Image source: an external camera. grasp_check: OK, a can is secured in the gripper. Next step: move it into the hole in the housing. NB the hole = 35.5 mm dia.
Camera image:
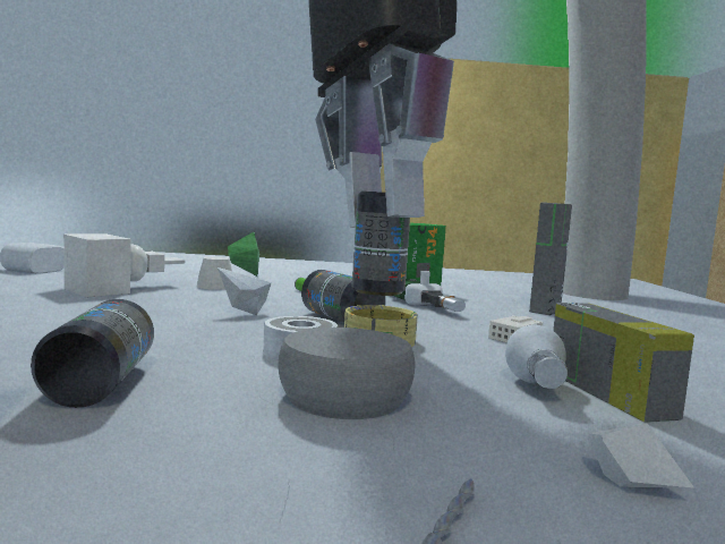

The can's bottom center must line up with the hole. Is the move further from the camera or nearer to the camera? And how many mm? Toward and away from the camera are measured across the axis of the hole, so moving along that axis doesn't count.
Unclear from this view: probably between 8 mm nearer and 6 mm further. A closer look or another angle would help.
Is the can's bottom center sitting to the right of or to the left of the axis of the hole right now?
left
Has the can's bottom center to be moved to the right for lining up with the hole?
yes
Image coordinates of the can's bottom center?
[378, 291]
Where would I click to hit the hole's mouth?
[381, 312]
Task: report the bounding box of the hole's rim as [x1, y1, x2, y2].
[350, 306, 412, 318]
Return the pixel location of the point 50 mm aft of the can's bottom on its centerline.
[384, 202]
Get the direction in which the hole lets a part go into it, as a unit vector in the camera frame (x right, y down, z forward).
[-0.06, 0.99, 0.13]
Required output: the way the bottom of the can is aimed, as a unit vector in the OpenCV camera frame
[-0.06, 0.99, 0.13]
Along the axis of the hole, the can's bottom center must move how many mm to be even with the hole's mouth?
12 mm
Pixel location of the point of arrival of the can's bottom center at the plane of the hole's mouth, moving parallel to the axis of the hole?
[376, 312]
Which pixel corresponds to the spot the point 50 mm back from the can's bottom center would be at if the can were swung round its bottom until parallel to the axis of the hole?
[384, 202]
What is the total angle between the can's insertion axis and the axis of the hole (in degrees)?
0°
